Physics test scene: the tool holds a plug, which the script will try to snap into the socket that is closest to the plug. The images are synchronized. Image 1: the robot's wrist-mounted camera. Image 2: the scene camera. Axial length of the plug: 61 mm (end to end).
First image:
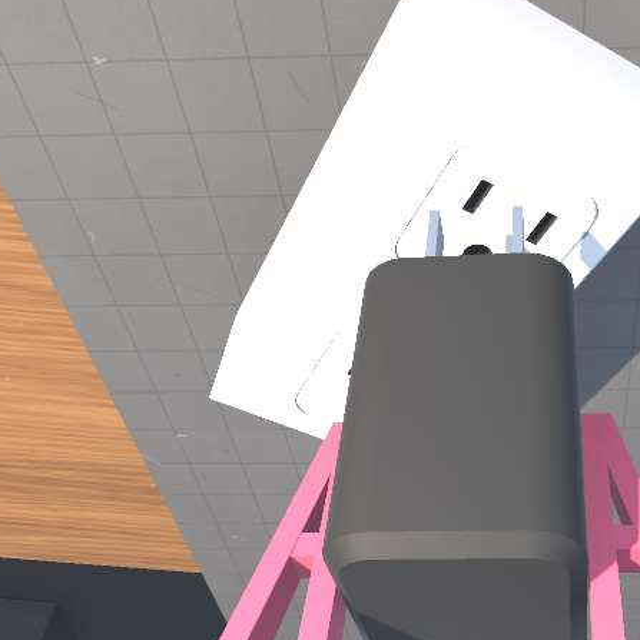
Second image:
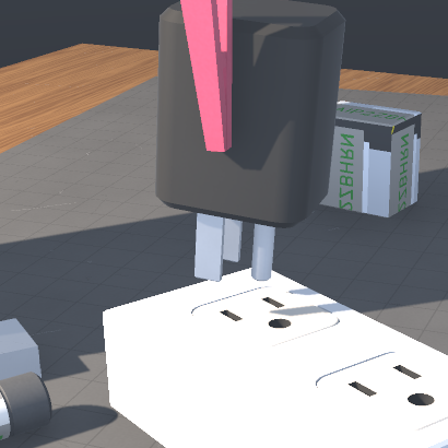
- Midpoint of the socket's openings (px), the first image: (494, 233)
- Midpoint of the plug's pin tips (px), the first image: (480, 245)
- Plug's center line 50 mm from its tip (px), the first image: (468, 530)
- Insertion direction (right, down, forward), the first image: [0.03, -0.71, 0.71]
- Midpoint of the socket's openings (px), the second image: (264, 315)
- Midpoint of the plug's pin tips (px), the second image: (237, 273)
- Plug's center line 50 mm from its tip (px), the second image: (251, 62)
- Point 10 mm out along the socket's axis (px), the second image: (264, 277)
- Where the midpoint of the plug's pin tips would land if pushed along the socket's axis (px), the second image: (238, 315)
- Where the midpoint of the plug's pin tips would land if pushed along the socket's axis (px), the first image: (482, 205)
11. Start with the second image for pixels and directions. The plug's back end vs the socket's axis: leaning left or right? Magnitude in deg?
Right, 5°
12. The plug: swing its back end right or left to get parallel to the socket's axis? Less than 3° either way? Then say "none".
Left
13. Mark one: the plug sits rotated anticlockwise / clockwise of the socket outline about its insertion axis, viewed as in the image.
anticlockwise
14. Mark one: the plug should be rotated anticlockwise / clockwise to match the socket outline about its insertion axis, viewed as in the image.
clockwise
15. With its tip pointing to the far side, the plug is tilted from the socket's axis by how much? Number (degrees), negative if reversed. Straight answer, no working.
+2
